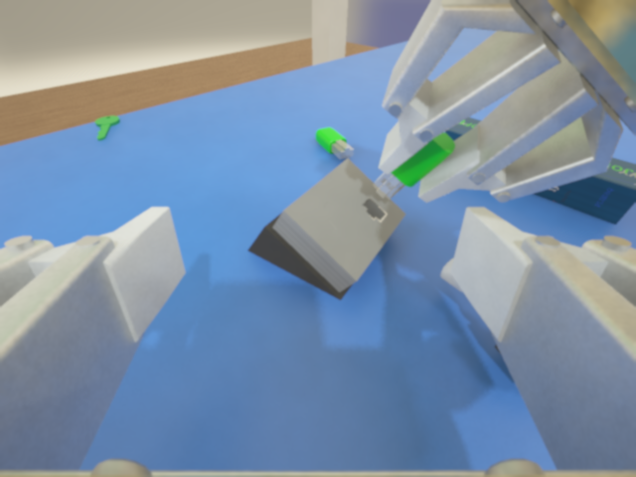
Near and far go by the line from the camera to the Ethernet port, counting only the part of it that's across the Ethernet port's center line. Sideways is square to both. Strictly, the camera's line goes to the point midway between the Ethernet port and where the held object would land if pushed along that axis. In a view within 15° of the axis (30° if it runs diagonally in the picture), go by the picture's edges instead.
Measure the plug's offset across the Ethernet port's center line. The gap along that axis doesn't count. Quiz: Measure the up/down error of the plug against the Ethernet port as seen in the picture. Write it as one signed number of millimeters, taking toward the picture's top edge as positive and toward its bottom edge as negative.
+4.8 mm
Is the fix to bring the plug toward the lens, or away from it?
Toward the lens, 8.6 mm.
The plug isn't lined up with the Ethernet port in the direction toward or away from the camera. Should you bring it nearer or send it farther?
Nearer
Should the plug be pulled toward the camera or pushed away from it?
pulled
